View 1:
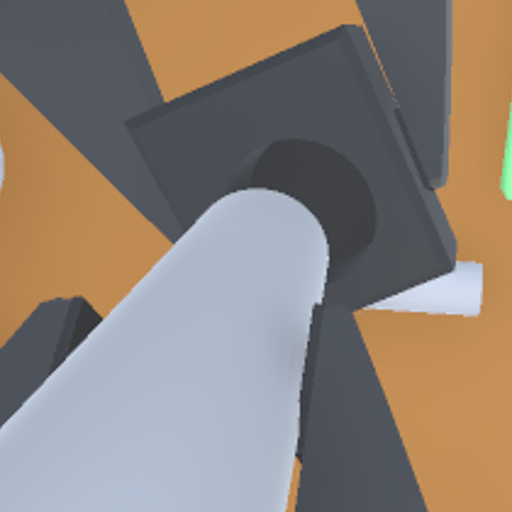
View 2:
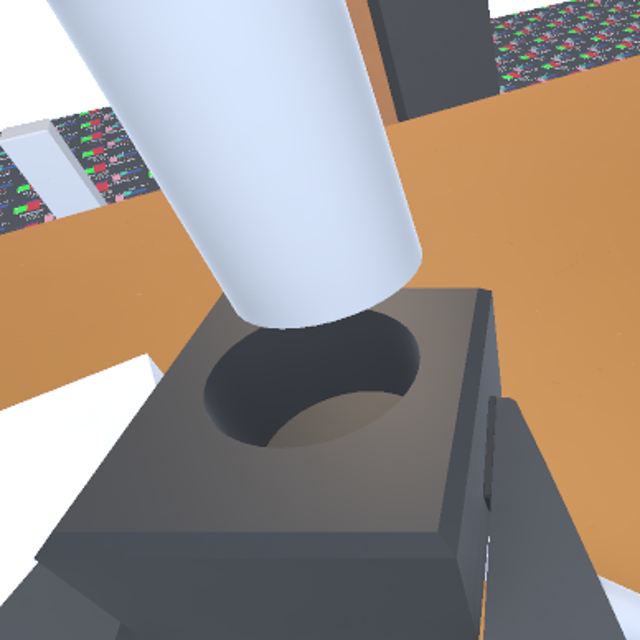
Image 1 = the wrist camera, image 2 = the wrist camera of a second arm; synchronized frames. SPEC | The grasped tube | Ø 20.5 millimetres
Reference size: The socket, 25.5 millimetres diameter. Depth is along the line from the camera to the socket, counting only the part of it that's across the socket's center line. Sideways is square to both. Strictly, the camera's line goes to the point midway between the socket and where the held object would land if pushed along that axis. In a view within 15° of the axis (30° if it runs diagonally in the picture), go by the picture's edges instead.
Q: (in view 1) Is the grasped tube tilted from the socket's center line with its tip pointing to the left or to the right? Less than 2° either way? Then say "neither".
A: left
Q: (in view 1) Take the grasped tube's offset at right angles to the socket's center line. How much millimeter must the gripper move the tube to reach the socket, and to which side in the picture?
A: 3.9 mm to the right
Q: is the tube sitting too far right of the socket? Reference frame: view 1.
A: no
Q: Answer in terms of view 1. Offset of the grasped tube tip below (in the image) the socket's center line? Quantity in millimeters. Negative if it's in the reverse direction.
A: 3.5
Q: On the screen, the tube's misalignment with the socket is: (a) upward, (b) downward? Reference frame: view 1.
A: (b) downward
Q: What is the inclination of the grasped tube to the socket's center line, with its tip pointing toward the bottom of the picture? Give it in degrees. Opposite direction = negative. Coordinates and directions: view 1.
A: 0
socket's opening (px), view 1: [300, 215]
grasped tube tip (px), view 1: [261, 254]
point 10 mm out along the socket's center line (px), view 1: [288, 228]
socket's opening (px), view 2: [315, 368]
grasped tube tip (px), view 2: [330, 273]
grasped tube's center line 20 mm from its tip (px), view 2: [237, 64]
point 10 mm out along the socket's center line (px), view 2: [287, 301]
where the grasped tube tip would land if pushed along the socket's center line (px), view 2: [358, 359]
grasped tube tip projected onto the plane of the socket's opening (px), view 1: [279, 236]
